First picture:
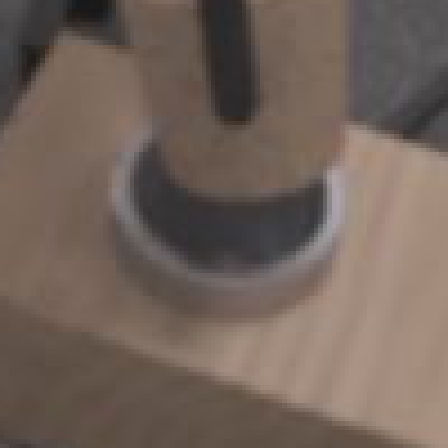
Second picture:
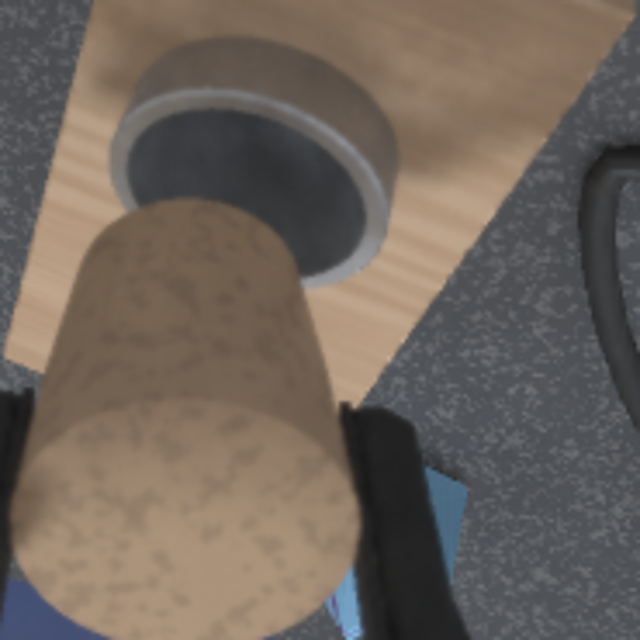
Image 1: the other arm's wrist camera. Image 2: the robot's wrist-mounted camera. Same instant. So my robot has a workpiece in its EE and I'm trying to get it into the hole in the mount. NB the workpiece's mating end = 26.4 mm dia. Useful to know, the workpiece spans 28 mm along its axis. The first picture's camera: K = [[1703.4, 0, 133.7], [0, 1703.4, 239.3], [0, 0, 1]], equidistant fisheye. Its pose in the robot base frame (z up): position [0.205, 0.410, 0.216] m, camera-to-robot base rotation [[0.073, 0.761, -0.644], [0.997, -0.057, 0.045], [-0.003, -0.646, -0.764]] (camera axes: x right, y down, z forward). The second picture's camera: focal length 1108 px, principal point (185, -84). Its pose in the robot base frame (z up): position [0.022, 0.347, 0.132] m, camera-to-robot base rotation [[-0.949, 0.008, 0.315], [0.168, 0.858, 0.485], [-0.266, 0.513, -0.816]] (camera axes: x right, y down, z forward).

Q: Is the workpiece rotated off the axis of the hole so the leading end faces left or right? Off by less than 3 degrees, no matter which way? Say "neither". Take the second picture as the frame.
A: left
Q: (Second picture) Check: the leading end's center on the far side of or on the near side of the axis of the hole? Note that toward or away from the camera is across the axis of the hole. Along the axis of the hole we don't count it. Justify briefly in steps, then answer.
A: The second picture: leading end at (188, 291), hole at (243, 198)
The first picture: leading end at (254, 149), hole at (230, 188)
Let g be the gap along the axis, d the offset away from the second picture's camera, and s the offset to the right in the second picture
s ≈ -2.4 mm
In the second picture it looks 10.7 mm out along the axis: 0.78 g + 0.62 d + 0.01 s = 10.7
In the first picture it looks 2.3 mm across the axis (right is positive): 0.99 d + 0.14 s = 2.3
Solving: g = 11.6 mm, d = 2.7 mm
=> far side
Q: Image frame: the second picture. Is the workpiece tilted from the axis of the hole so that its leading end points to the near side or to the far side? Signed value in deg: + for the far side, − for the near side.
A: 17
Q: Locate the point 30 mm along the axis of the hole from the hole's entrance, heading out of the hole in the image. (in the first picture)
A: (256, 27)
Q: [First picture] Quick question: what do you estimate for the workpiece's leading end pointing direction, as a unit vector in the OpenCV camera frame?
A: [0.15, 0.82, 0.55]
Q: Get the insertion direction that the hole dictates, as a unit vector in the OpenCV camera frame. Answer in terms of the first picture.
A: [-0.06, 0.62, 0.78]
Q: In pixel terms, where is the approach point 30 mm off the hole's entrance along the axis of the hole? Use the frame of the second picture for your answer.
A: (160, 457)
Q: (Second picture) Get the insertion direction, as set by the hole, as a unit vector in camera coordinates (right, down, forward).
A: [0.28, -0.57, 0.77]
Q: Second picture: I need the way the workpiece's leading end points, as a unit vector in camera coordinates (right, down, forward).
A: [0.01, -0.38, 0.93]
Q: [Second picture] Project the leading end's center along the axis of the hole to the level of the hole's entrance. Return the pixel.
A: (217, 205)
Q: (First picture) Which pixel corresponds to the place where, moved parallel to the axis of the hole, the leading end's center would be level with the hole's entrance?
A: (244, 207)
